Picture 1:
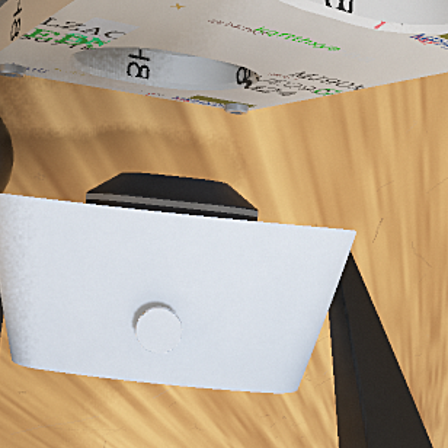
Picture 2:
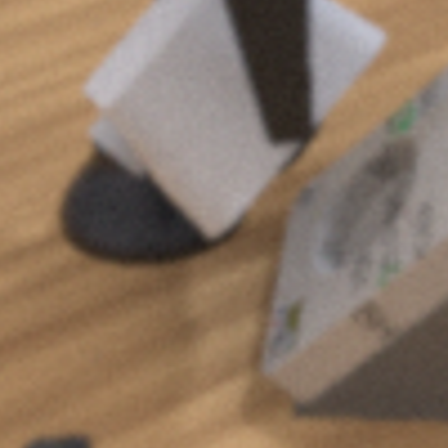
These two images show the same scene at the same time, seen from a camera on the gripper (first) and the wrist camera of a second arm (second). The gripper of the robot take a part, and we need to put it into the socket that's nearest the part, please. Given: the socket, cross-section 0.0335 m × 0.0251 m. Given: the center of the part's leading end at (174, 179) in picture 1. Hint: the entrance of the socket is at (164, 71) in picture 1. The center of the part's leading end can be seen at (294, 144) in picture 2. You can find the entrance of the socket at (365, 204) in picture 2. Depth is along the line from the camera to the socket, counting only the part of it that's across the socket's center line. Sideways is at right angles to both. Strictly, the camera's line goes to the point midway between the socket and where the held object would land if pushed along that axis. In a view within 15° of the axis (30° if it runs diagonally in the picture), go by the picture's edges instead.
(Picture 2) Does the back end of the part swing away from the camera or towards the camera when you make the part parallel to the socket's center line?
Towards
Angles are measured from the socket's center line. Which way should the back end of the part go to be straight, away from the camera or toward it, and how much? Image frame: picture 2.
Toward the camera, 2 degrees.
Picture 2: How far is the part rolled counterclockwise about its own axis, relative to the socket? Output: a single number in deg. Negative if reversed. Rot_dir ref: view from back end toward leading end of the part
29
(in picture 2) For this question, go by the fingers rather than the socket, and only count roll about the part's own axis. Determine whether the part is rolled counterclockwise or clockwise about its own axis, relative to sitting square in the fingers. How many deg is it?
0°
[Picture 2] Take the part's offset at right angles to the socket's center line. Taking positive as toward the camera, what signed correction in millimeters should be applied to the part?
-3.1 mm
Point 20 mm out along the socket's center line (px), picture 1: (156, 182)
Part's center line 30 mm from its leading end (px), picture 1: (157, 348)
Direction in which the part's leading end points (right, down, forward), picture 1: [0.10, -0.98, 0.16]
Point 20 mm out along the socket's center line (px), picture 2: (288, 136)
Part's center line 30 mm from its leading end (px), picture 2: (169, 33)
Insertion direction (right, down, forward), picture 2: [0.71, 0.60, 0.36]
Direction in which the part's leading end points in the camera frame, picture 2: [0.72, 0.61, 0.33]
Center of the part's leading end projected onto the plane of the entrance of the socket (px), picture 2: (367, 209)
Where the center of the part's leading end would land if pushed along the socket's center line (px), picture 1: (181, 73)
